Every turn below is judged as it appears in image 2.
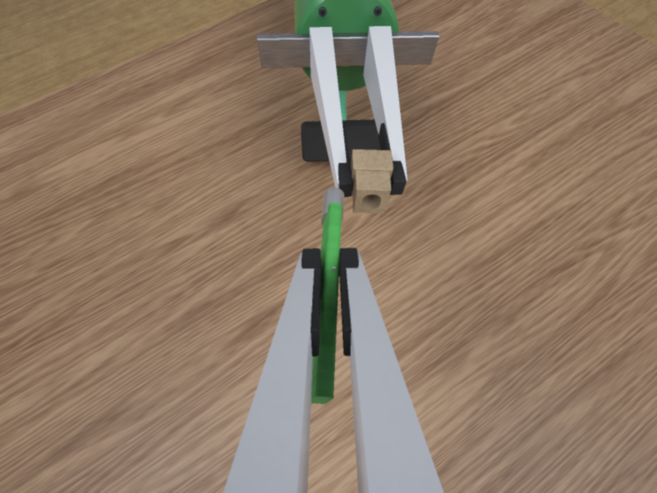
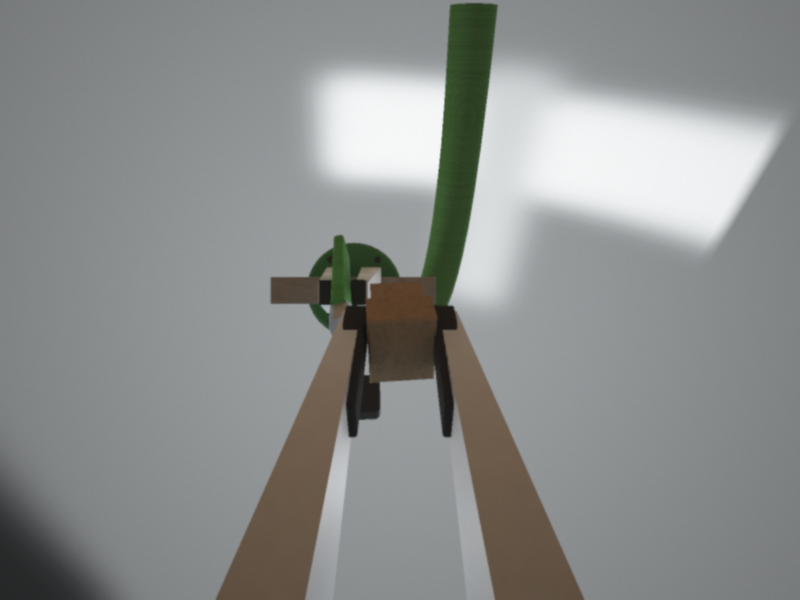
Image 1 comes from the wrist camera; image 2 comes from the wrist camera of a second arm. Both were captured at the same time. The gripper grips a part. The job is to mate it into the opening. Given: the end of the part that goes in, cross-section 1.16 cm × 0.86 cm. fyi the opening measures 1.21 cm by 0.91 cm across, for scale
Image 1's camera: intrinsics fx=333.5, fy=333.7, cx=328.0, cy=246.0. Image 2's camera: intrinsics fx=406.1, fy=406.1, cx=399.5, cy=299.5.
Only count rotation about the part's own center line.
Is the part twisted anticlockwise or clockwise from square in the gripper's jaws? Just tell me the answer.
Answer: anticlockwise

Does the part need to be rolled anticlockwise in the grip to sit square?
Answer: no
